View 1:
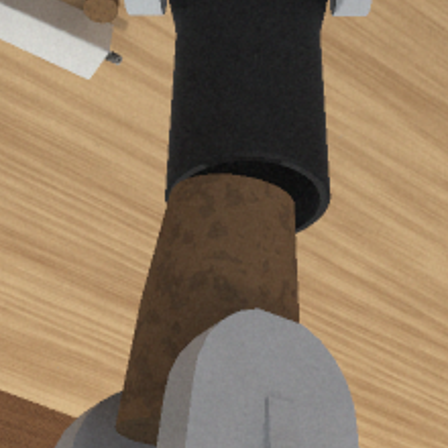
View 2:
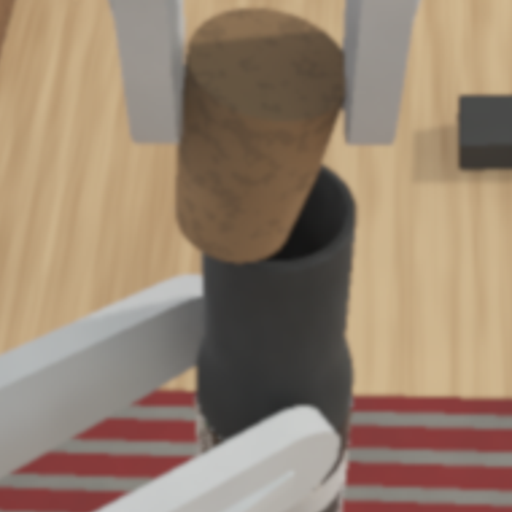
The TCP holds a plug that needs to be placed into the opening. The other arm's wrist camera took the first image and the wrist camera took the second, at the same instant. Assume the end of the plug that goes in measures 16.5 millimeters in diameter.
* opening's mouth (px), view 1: (248, 202)
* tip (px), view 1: (232, 201)
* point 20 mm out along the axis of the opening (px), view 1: (247, 362)
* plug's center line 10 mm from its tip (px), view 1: (222, 289)
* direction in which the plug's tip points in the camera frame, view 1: [0.07, -0.84, 0.54]
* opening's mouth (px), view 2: (278, 207)
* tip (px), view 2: (232, 217)
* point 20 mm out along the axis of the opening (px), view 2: (280, 90)
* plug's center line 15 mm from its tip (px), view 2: (253, 128)
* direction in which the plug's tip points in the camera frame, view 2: [-0.18, 0.66, 0.73]
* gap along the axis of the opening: 5 mm
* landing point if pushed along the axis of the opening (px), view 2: (232, 244)
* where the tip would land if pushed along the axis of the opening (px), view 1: (232, 164)
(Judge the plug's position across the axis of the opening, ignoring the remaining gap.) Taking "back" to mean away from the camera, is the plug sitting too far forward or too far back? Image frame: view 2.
too far forward
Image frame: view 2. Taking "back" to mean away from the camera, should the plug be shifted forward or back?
back
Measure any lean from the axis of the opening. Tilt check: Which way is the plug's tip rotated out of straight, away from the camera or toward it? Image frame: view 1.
The tip is rotated 8° toward the camera.
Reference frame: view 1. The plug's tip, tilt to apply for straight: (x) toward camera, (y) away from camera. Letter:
y
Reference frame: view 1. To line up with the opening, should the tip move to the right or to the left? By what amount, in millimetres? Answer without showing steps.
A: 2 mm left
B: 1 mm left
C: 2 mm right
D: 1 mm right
C
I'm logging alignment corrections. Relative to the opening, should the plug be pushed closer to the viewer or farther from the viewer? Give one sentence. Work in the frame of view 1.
It should be pushed farther from the viewer.
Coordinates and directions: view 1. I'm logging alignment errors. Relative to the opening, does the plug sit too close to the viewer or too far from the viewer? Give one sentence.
It sits too close to the viewer.
